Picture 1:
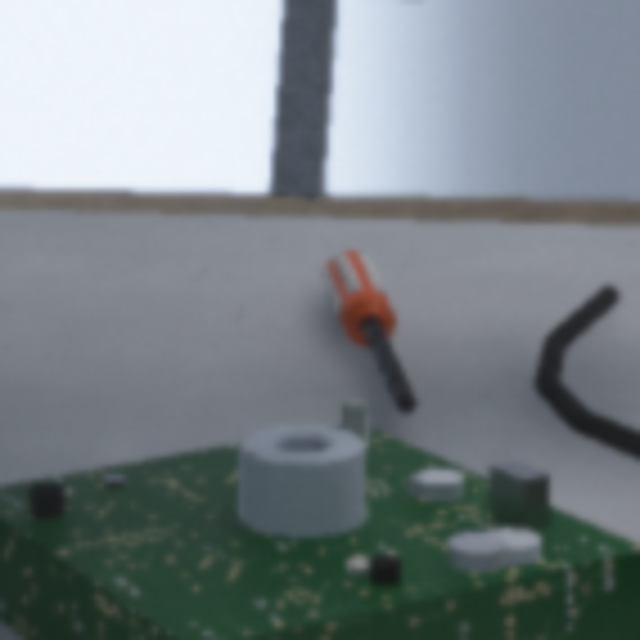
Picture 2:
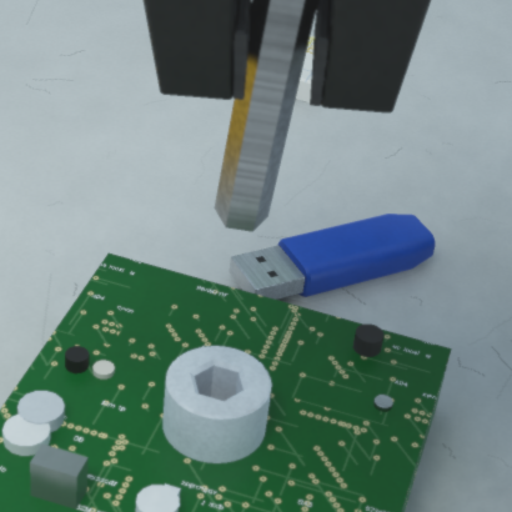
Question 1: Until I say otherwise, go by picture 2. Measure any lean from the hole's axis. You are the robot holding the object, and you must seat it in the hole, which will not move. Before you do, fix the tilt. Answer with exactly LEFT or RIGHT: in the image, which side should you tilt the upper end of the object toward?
LEFT
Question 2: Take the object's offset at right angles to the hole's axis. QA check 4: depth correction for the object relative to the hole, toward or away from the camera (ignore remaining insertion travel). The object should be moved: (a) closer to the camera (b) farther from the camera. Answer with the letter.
b
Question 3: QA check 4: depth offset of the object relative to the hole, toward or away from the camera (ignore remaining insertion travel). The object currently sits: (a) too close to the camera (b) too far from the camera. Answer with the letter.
a
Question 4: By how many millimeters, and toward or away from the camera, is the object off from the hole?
1 mm toward the camera.
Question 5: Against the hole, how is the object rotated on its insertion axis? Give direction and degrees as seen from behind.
Anticlockwise 15°
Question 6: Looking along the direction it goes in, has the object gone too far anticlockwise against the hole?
Yes
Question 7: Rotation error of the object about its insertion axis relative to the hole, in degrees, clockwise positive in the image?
-15
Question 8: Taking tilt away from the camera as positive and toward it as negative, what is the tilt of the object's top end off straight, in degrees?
-11°
